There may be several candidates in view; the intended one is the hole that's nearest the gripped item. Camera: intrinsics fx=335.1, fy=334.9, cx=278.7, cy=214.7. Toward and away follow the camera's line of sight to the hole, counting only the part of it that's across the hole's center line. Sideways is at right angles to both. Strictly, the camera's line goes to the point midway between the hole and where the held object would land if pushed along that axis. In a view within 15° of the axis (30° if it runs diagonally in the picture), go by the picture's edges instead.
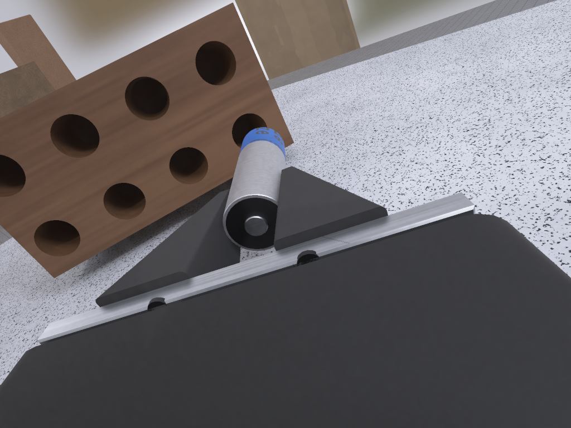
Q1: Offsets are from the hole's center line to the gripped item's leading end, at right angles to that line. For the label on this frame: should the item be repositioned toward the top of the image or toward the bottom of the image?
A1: Top
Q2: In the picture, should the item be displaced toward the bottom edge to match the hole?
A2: No
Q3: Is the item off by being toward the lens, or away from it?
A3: Toward the lens, 3 mm.
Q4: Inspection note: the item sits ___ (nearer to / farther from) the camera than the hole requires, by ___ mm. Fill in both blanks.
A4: Nearer to, 3 mm
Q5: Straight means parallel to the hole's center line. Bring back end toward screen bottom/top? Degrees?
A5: Toward screen top, 17°
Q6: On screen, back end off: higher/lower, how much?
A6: Lower, 17°
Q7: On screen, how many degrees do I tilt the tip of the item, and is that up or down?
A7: 17°, down
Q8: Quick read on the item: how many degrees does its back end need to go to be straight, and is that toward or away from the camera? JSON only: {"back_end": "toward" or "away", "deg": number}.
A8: {"back_end": "away", "deg": 11}
